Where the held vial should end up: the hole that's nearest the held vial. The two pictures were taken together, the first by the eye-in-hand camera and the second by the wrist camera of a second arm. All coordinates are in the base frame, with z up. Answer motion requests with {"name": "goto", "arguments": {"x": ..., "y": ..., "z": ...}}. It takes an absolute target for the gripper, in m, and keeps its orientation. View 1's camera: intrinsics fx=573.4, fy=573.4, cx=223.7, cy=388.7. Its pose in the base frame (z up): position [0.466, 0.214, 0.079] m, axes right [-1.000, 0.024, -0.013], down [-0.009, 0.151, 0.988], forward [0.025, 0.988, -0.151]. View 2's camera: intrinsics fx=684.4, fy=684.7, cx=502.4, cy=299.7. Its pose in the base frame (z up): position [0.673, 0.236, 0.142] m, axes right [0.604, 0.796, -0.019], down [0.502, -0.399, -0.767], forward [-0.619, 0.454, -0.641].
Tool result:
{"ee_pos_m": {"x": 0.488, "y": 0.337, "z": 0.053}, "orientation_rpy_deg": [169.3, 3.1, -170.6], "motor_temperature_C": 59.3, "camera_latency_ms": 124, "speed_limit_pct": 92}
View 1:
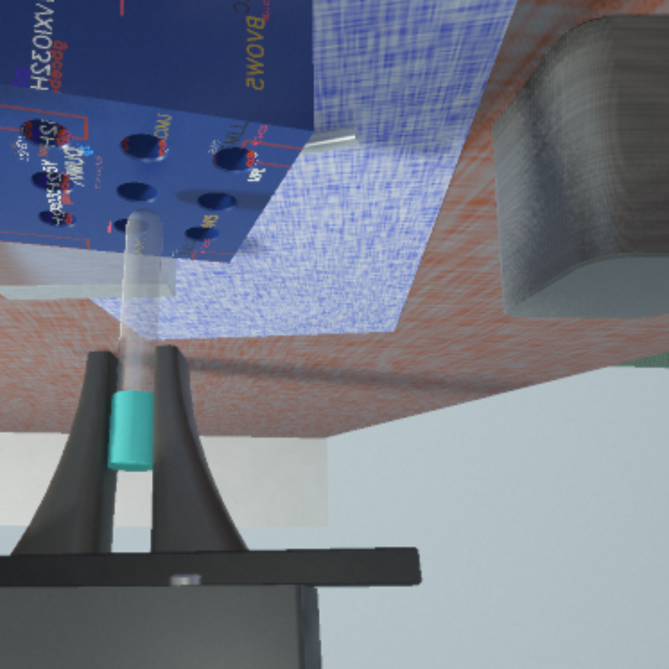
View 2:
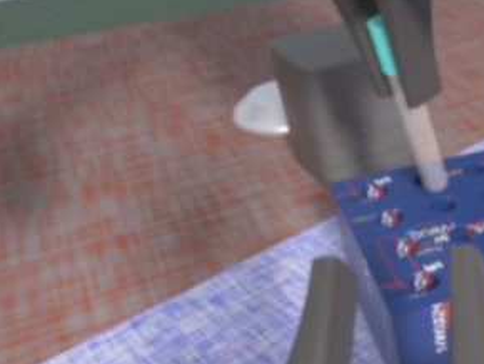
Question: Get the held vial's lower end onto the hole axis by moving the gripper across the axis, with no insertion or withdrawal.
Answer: {"name": "goto", "arguments": {"x": 0.490, "y": 0.337, "z": 0.053}}
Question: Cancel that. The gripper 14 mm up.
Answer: {"name": "goto", "arguments": {"x": 0.488, "y": 0.337, "z": 0.067}}
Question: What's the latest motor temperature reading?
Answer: 59.3 C
